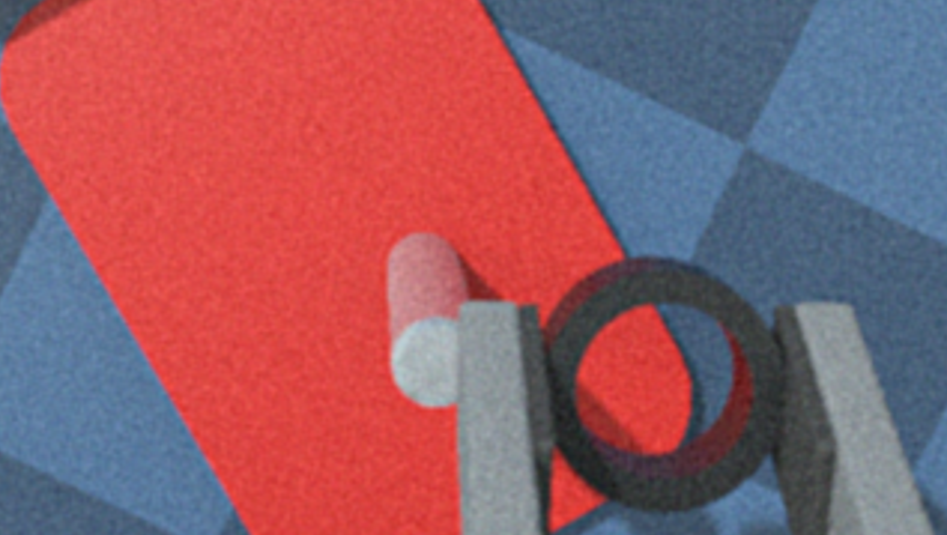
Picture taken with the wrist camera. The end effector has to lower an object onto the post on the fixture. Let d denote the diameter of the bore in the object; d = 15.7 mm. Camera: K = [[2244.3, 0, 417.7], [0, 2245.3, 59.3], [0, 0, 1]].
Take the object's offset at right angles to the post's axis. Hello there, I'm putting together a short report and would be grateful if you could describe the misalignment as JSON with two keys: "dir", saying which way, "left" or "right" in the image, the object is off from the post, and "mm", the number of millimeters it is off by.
{"dir": "right", "mm": 19.8}

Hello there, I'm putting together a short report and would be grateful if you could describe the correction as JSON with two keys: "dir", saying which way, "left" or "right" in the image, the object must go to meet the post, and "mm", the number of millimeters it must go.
{"dir": "left", "mm": 19.8}

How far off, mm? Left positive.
-19.8 mm
